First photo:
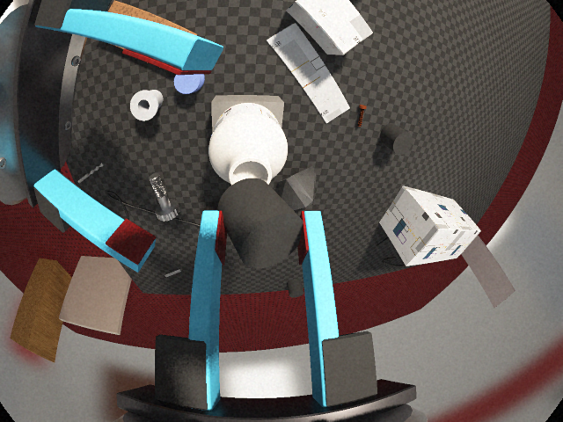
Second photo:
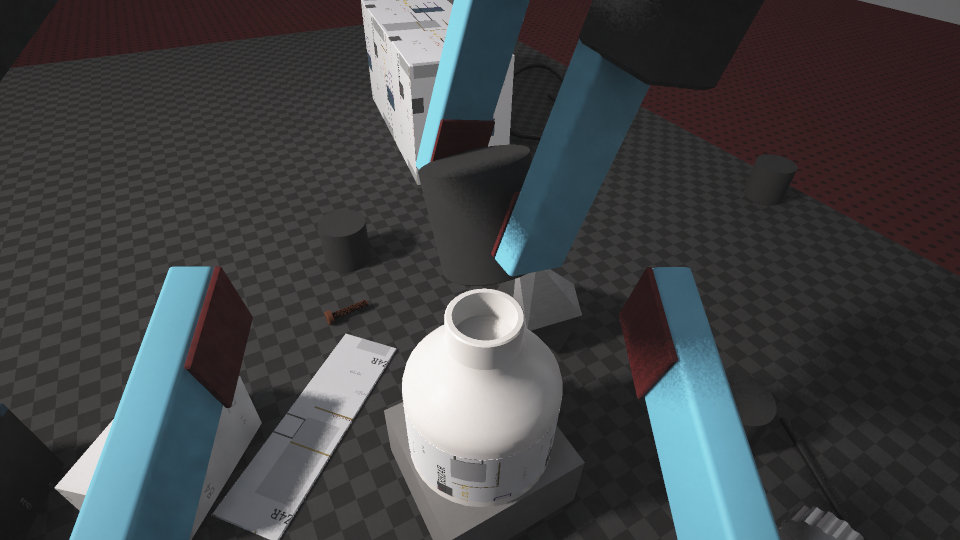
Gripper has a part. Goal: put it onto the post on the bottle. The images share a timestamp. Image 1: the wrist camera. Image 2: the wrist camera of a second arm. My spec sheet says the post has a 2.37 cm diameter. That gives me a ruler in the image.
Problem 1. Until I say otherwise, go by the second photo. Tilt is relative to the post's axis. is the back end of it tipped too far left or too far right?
left
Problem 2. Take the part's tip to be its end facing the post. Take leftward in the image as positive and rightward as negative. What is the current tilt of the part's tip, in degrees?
-13°
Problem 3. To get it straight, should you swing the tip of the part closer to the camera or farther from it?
farther
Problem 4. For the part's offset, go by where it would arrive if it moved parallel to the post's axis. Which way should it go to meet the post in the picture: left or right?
Left
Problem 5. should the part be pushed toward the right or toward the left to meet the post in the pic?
toward the left
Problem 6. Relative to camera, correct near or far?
Far
